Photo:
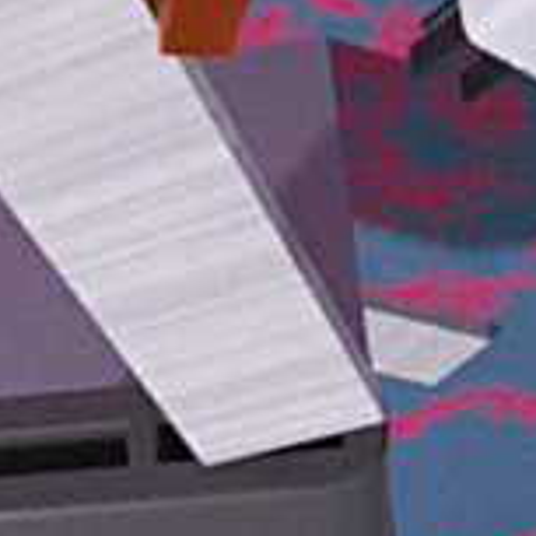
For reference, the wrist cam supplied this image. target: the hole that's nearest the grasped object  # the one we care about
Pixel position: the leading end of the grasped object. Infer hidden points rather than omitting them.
(291, 426)
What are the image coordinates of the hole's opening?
(248, 432)
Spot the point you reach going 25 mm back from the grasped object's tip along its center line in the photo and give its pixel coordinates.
(214, 309)
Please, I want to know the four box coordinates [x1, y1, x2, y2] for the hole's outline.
[155, 403, 345, 461]
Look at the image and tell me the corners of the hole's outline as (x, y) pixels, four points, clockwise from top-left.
(155, 420), (340, 403), (345, 445), (157, 461)
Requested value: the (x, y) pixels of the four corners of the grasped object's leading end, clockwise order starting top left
(203, 431), (379, 385), (384, 420), (205, 465)
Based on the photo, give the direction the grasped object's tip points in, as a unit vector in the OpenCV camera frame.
[0.48, 0.57, 0.66]
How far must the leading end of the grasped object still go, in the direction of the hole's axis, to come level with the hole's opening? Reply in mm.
5 mm
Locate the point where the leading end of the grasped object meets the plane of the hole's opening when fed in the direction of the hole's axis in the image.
(293, 446)
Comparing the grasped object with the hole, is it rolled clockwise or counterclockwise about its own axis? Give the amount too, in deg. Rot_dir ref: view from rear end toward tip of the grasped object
0 degrees
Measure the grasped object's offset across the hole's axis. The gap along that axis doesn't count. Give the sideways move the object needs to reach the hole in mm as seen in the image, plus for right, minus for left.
-5 mm
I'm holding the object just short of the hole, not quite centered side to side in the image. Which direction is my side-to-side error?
Rightward.
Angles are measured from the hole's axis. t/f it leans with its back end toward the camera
false
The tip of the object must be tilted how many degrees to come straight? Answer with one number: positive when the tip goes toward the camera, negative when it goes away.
-8°
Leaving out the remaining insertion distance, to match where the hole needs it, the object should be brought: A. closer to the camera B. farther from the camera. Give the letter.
B
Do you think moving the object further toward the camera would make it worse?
Yes
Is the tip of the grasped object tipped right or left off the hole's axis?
right
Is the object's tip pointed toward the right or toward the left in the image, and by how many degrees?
Toward the right, 16°
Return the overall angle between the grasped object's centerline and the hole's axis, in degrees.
18
